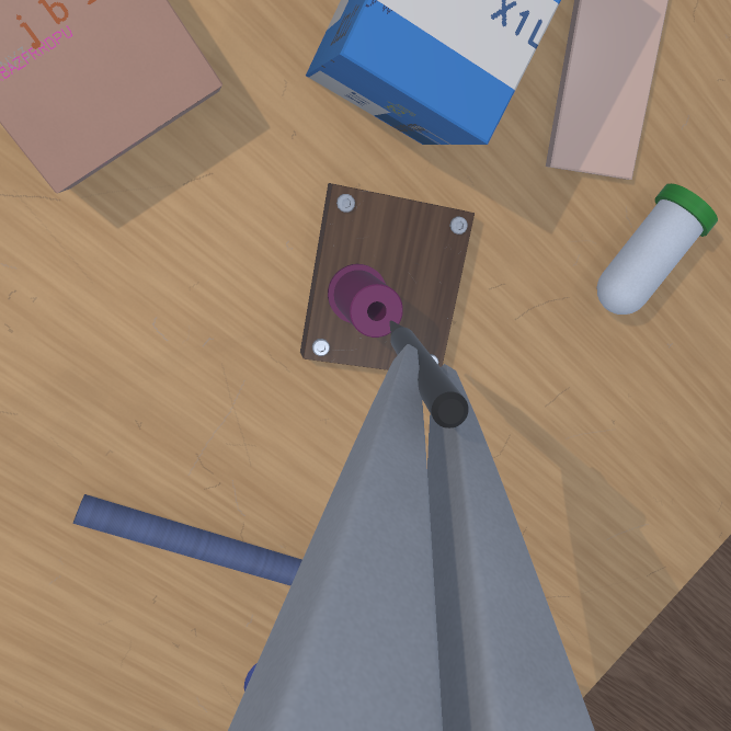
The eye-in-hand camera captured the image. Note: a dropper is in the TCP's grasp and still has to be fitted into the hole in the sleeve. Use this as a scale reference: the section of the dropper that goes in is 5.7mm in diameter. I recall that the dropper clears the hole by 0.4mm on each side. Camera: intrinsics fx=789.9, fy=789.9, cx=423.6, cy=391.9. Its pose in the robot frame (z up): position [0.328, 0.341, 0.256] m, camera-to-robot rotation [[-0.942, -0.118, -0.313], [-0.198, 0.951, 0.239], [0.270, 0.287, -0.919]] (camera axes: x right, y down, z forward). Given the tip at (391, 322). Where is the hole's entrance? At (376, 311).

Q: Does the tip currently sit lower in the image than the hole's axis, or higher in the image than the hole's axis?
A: Higher

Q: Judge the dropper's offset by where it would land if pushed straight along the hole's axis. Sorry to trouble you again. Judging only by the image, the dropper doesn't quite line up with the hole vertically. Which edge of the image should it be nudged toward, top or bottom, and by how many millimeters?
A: Bottom, 0.9 mm

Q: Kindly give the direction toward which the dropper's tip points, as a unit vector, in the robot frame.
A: [-0.15, 0.04, -0.99]

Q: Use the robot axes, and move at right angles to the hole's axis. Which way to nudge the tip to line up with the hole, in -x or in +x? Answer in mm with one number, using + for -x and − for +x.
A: 0.5

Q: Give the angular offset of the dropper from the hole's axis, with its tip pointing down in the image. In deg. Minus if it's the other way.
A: 4

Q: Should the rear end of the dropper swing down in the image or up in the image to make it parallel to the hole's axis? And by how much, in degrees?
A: 4 degrees down

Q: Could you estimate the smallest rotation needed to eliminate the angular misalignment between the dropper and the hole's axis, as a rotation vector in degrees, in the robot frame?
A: [-2, -9, 0]
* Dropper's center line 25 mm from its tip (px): (399, 335)
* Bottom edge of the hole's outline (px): (377, 321)
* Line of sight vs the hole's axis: 17 degrees
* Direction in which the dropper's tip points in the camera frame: [-0.13, -0.23, 0.96]
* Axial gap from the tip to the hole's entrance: 21.7 mm
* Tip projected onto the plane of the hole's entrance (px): (375, 308)
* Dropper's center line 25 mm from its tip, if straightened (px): (412, 341)
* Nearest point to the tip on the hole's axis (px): (392, 325)
